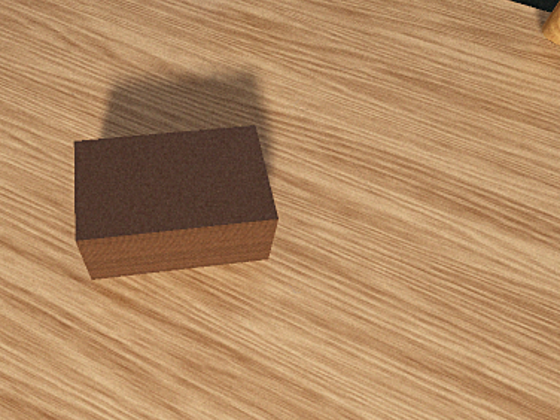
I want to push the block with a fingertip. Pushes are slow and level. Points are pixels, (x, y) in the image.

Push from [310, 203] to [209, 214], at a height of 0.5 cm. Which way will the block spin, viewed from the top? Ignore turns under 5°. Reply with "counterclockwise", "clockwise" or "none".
none
